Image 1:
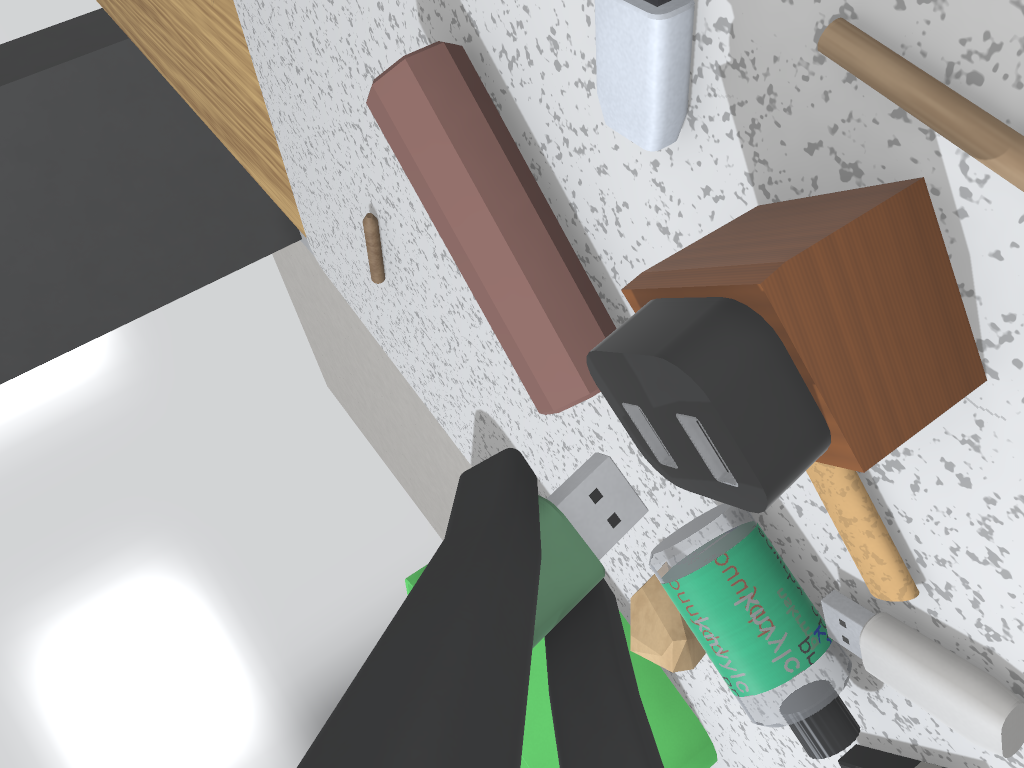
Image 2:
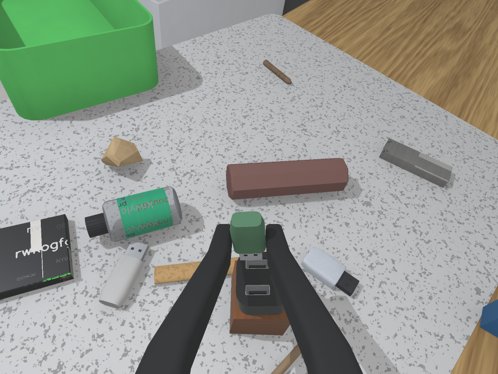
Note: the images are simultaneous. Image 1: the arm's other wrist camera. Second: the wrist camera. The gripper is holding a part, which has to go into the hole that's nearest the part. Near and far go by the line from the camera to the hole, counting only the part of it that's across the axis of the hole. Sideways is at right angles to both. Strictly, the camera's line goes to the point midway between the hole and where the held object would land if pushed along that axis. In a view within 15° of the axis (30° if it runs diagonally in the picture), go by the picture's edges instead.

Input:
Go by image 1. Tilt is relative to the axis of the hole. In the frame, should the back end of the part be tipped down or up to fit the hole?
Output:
up
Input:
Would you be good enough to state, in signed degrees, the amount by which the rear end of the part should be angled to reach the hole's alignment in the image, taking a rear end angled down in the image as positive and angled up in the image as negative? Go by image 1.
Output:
-2°
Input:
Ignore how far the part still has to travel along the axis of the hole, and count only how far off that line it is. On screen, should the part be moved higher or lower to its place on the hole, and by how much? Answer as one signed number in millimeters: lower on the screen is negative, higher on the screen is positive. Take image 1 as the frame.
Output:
+2.4 mm
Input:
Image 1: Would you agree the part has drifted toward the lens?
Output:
No
